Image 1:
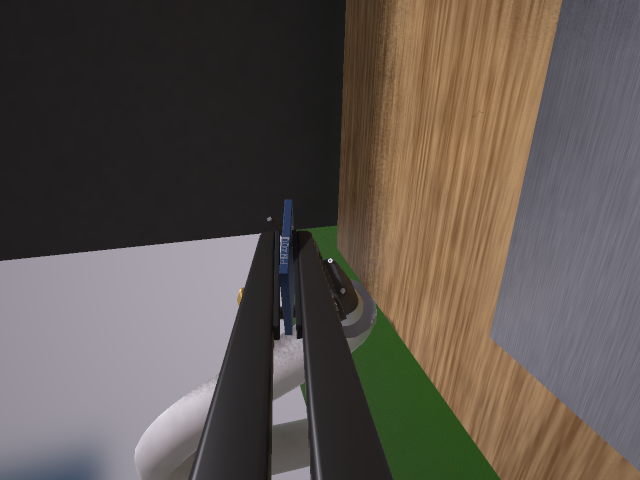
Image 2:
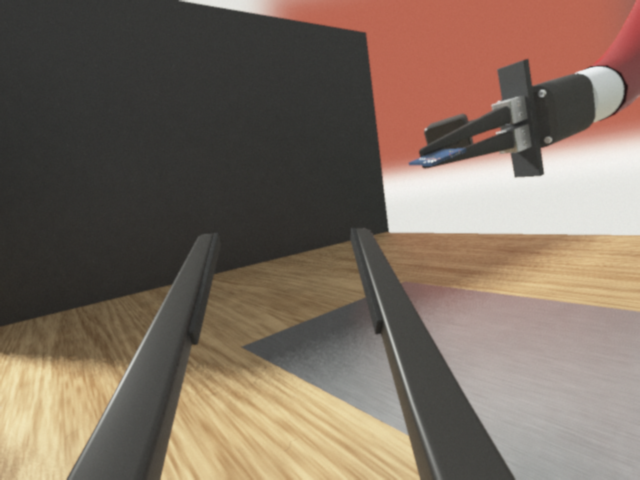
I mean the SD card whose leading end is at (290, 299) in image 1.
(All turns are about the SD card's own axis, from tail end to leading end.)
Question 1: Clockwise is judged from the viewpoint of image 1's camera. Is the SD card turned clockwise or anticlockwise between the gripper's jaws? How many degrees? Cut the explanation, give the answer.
4° clockwise
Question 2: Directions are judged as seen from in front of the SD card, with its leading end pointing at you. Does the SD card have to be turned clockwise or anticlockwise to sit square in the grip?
Clockwise
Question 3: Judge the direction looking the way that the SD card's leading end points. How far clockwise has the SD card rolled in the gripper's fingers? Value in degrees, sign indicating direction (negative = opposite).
4
